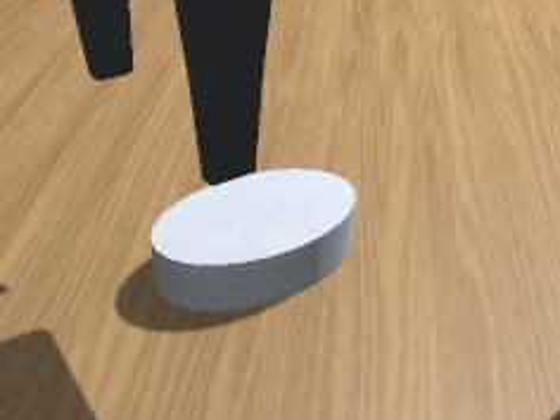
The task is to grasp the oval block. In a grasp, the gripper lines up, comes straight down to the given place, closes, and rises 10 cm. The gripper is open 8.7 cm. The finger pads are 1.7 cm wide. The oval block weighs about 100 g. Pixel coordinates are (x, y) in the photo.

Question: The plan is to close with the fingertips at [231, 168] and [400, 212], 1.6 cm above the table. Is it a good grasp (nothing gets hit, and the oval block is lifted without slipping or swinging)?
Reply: No
